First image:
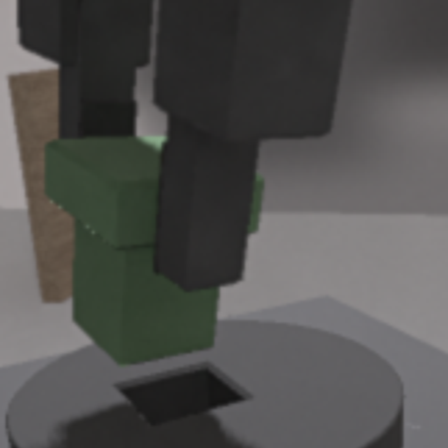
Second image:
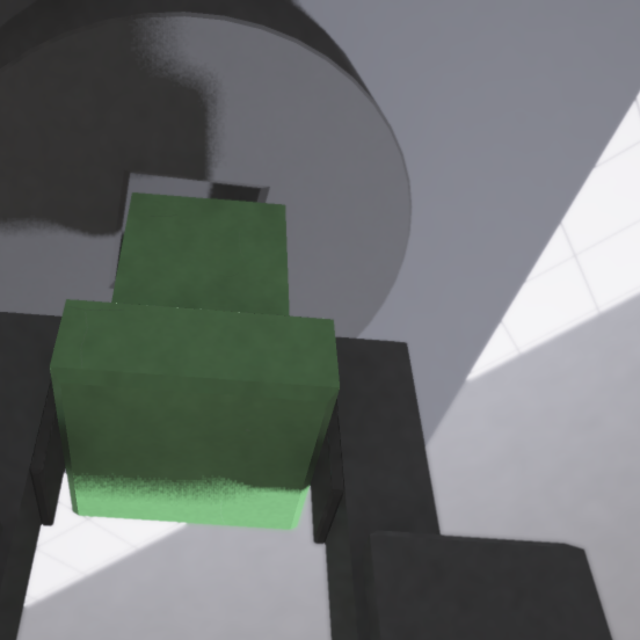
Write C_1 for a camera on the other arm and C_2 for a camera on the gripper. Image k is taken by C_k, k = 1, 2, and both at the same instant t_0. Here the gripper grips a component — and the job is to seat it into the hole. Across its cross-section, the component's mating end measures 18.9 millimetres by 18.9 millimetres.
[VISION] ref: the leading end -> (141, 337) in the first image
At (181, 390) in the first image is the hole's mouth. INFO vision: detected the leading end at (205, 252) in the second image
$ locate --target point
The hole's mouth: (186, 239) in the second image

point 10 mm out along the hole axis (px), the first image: (177, 342)
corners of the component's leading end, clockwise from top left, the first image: (76, 325), (159, 311), (207, 349), (121, 367)
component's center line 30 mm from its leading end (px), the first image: (152, 174)
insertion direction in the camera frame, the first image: [0.05, 0.92, 0.38]
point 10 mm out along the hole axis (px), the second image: (192, 280)
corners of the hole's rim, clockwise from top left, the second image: (130, 176), (262, 191), (233, 293), (115, 283)
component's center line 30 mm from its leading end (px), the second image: (191, 440)
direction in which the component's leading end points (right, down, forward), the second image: [0.03, -0.75, 0.66]
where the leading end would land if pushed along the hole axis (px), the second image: (194, 201)
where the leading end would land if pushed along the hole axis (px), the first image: (148, 399)

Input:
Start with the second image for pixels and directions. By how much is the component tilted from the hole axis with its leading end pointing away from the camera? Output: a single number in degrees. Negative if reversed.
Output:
-3

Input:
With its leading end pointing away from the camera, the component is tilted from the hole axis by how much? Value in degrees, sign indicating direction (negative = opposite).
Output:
-3

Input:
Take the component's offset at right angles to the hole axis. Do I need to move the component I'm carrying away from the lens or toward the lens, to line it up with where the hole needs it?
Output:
I need to move it away from the lens.

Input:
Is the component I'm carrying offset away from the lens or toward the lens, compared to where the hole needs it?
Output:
It's offset toward the lens.

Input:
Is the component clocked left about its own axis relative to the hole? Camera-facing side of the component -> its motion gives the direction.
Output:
yes

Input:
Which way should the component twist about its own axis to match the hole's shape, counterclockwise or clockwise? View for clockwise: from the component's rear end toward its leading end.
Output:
clockwise

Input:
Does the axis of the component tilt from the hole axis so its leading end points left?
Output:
no

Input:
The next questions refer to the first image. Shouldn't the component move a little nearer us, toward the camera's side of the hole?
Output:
No

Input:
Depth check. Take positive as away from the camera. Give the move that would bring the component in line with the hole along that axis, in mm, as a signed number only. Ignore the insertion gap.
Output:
+2

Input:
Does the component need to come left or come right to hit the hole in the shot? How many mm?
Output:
Right, 6 mm

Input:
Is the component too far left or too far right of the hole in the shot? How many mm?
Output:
Left, 6 mm
